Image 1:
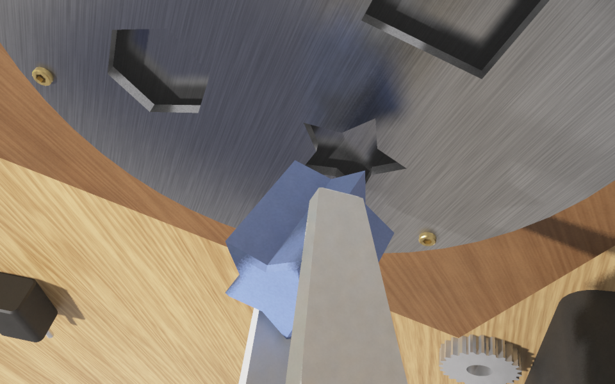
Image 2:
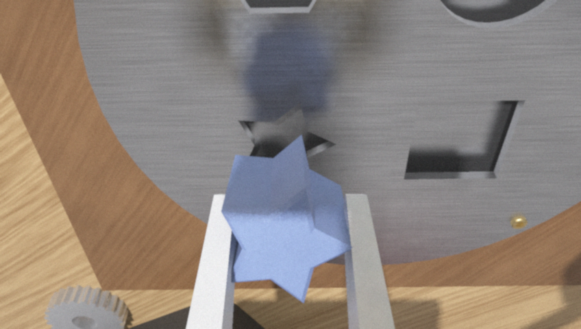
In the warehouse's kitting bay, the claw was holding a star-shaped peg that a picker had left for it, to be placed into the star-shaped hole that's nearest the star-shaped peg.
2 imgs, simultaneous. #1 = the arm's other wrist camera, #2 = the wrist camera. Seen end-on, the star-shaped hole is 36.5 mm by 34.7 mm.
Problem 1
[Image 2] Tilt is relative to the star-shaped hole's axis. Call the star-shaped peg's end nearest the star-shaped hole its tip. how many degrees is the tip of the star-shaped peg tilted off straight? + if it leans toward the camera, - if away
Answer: -17°

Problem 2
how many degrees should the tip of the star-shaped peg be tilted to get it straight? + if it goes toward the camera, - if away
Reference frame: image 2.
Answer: +17°

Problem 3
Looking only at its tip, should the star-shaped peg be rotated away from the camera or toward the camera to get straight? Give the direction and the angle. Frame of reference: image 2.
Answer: Toward the camera, 17°
